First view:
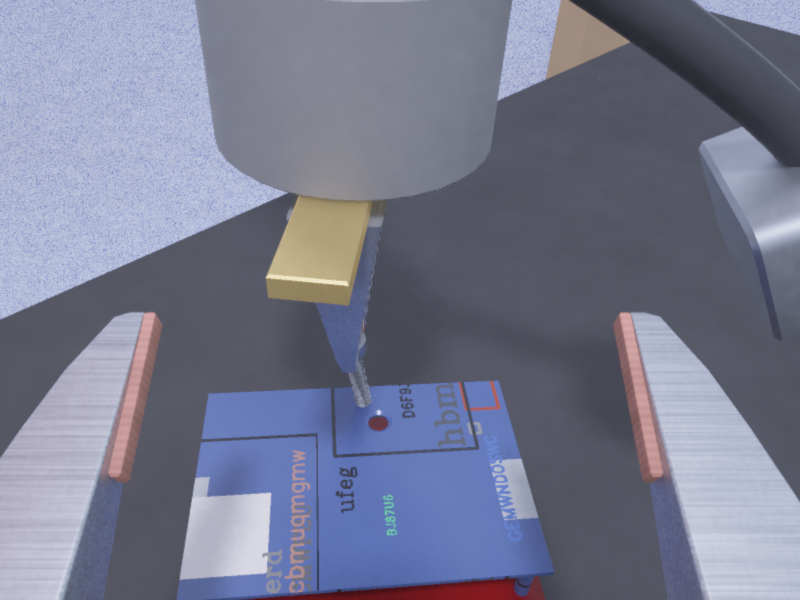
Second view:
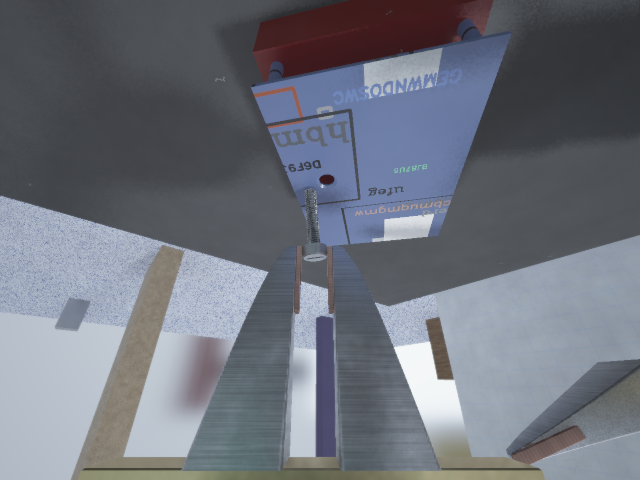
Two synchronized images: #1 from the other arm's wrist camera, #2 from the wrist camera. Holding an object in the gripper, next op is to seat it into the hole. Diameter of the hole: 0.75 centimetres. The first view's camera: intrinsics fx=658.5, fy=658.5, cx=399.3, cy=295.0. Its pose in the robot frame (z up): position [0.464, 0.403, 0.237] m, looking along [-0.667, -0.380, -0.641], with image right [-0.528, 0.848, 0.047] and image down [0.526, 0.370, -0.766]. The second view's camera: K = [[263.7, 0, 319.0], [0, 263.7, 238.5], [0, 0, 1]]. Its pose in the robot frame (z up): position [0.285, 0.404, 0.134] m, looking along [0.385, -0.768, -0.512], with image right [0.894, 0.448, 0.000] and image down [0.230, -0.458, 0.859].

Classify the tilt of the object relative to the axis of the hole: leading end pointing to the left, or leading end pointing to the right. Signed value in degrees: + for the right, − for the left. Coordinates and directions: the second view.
-4.4
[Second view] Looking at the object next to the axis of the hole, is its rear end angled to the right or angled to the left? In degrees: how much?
4.4° right
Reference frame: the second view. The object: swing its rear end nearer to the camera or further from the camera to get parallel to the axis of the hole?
nearer
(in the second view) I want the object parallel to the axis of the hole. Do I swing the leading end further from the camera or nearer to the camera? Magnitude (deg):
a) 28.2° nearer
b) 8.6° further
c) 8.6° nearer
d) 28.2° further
b
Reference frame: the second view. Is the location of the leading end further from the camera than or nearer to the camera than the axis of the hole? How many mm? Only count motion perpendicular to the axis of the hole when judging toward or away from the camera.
6.6 mm further
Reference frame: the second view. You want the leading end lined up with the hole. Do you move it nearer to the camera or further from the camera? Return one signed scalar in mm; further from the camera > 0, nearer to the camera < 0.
-6.6
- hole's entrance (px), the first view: (378, 421)
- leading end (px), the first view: (363, 401)
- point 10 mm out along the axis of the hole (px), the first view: (379, 403)
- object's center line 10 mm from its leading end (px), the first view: (359, 384)
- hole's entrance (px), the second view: (326, 181)
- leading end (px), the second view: (310, 191)
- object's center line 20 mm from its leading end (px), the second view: (312, 227)
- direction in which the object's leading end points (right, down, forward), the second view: [-0.08, -0.92, 0.38]
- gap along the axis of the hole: 0.6 mm
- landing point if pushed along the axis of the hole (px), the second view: (310, 190)
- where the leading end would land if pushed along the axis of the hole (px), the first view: (363, 402)
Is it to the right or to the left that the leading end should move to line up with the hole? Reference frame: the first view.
right
